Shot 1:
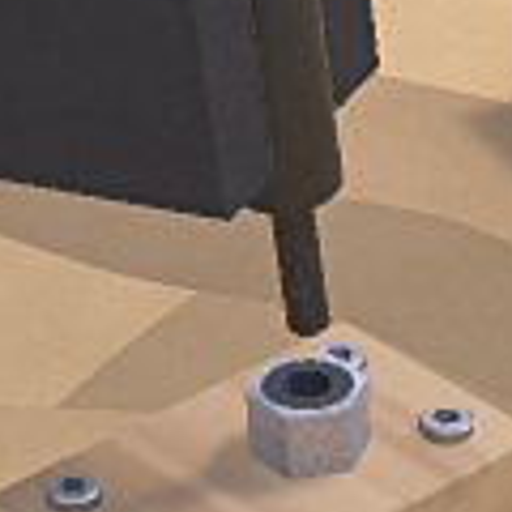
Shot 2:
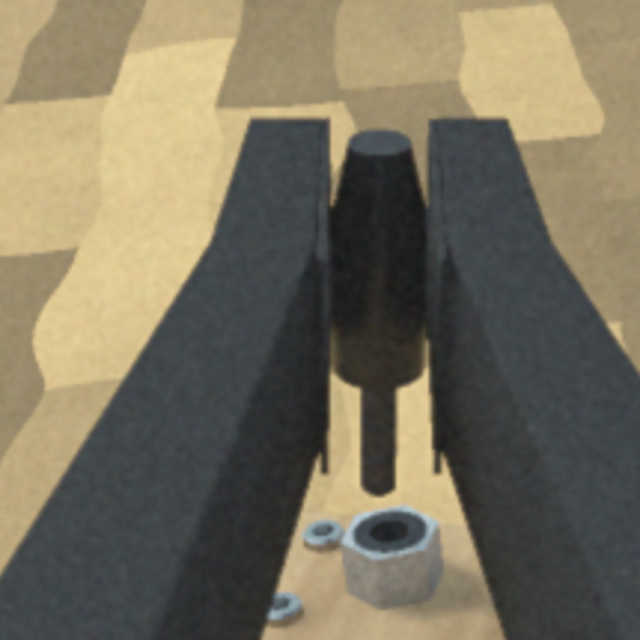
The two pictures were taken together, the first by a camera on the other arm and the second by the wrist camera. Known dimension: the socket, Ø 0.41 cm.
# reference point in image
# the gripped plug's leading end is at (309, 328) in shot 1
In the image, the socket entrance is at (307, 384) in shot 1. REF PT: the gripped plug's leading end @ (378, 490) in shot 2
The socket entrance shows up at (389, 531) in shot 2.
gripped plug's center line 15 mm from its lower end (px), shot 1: (286, 173)
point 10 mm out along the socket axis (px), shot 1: (303, 278)
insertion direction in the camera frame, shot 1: [0.04, 0.86, 0.51]
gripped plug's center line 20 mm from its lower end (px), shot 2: (379, 311)
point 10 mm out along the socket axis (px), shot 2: (380, 445)
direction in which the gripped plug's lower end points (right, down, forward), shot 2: [-0.02, 0.87, 0.50]
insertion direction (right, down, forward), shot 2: [0.09, 0.88, 0.46]
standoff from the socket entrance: 5 mm
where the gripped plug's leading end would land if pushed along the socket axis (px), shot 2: (383, 532)
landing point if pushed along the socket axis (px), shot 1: (311, 380)

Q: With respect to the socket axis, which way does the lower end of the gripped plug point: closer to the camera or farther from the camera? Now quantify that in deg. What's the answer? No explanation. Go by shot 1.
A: 4° farther

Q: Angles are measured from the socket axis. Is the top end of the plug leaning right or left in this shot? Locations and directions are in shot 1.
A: Left.

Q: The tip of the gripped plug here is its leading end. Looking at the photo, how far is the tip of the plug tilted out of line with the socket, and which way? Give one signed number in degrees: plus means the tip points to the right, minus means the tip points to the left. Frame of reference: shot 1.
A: 5°
